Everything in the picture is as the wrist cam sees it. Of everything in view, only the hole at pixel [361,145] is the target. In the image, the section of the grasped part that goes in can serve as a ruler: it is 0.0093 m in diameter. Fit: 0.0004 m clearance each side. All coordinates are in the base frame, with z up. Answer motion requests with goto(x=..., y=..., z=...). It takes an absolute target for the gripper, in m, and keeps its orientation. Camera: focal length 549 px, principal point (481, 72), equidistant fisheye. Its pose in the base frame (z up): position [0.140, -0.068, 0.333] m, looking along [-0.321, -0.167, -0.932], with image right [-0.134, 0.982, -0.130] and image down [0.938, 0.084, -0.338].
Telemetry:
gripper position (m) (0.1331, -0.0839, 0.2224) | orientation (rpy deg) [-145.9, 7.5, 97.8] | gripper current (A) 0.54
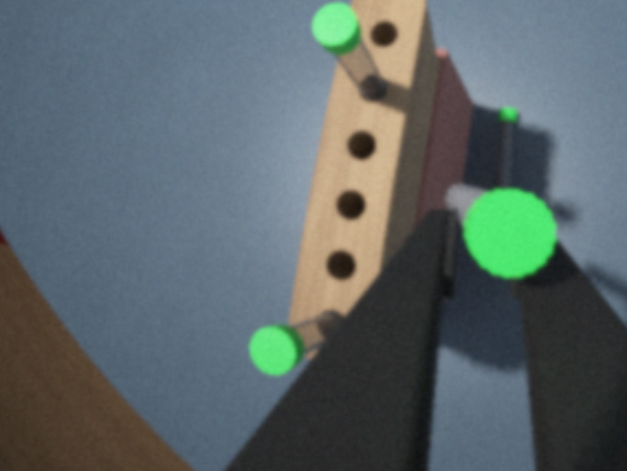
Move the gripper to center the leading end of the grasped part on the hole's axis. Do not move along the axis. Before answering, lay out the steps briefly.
Now at (0.1331, -0.0839, 0.2224)
Move by (-0.0138, -0.0358, 0.0049)
x: 0.1331 - 0.0138 = 0.1193
y: -0.0839 - 0.0358 = -0.1197
z: 0.2224 + 0.0049 = 0.2273
Answer: goto(x=0.1193, y=-0.1197, z=0.2273)
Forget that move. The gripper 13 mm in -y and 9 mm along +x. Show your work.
Now at (0.1331, -0.0839, 0.2224)
Move by (0.0090, -0.0130, 0.0000)
x: 0.1331 + 0.0090 = 0.1421
y: -0.0839 - 0.0130 = -0.0969
z: 0.2224 + 0.0000 = 0.2224
Answer: goto(x=0.1421, y=-0.0969, z=0.2224)
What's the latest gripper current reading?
0.54 A
